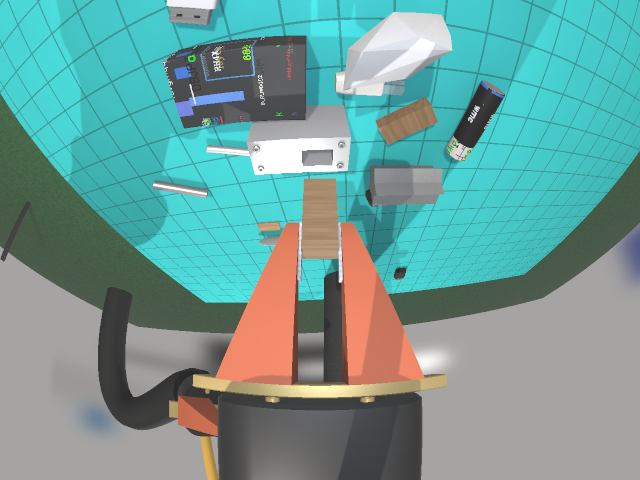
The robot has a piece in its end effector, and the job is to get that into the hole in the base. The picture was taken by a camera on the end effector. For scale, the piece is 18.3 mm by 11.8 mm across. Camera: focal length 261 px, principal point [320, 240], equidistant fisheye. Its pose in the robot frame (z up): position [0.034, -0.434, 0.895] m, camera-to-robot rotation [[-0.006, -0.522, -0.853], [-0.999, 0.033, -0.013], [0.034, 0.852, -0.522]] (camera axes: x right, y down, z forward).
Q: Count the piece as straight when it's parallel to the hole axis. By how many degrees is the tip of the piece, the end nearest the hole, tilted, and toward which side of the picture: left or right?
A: 2° to the right

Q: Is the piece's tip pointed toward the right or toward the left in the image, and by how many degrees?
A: Toward the right, 2°

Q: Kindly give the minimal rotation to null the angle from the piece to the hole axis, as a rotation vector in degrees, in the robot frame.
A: [2, 4, 0]

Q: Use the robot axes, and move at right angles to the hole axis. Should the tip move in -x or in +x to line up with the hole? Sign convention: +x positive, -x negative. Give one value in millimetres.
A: -0.9

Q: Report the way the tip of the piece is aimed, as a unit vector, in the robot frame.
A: [0.07, -0.04, -1.00]

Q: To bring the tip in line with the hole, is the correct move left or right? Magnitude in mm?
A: Left, 0.9 mm

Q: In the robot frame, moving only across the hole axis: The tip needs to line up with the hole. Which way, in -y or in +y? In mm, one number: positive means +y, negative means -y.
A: 0.8

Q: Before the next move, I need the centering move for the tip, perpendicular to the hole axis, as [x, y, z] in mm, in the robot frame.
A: [-0.9, 0.8, 0.0]

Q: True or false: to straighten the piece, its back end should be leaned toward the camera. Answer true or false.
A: true

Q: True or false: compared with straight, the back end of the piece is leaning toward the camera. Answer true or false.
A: false

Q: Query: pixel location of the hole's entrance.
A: [317, 157]

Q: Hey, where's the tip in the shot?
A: [320, 185]

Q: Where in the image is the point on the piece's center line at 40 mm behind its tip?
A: [319, 246]

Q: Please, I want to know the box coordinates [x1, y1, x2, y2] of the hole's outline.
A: [301, 149, 333, 166]

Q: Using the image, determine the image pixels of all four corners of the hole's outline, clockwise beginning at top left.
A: [301, 150], [333, 149], [332, 165], [302, 166]

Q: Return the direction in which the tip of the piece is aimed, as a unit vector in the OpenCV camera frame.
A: [0.00, -0.89, 0.47]

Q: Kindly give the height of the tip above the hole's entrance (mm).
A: 25.9 mm

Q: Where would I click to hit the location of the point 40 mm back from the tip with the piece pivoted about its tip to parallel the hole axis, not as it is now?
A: [322, 244]

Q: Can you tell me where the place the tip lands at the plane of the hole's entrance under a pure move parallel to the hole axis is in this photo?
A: [318, 156]
